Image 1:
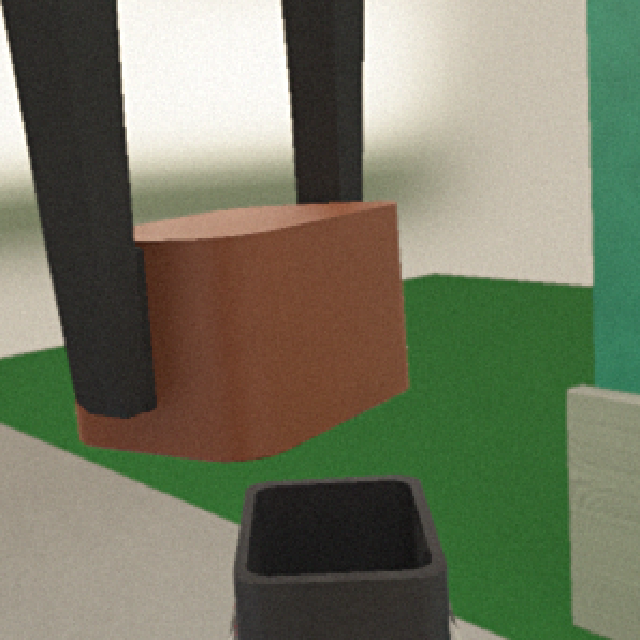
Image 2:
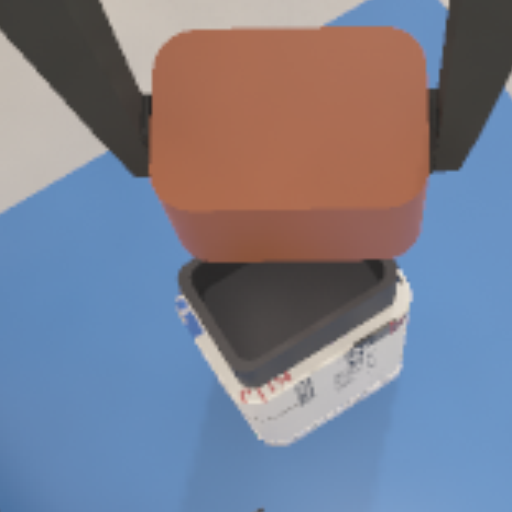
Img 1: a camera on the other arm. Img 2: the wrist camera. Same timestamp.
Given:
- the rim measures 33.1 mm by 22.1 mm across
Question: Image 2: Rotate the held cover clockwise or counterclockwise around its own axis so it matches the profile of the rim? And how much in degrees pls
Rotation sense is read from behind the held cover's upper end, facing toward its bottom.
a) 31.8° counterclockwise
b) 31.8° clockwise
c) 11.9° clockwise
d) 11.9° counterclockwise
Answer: a
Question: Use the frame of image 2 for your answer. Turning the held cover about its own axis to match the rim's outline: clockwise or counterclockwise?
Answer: Counterclockwise
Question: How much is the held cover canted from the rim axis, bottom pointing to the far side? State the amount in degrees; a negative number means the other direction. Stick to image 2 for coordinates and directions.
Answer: -0.7
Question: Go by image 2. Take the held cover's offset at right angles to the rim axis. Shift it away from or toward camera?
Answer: Toward
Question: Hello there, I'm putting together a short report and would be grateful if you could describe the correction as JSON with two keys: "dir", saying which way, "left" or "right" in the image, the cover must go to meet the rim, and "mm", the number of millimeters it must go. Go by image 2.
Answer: {"dir": "left", "mm": 5}
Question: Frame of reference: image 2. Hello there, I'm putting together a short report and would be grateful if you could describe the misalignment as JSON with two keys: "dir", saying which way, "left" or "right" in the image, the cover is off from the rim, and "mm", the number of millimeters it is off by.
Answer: {"dir": "right", "mm": 5}
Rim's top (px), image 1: [335, 523]
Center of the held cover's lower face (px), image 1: [250, 411]
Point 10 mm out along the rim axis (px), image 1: [329, 439]
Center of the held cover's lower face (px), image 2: [299, 179]
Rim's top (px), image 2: [287, 274]
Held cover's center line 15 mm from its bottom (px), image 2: [293, 141]
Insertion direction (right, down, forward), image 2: [0.02, 0.23, 0.97]
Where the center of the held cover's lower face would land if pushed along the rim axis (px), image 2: [303, 204]
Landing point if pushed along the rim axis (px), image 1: [257, 501]
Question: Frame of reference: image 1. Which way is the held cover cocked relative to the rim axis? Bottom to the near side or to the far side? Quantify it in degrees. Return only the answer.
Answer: 0.6° to the near side
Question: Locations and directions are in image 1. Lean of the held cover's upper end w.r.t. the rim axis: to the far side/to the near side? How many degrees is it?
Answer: 0.6° to the far side
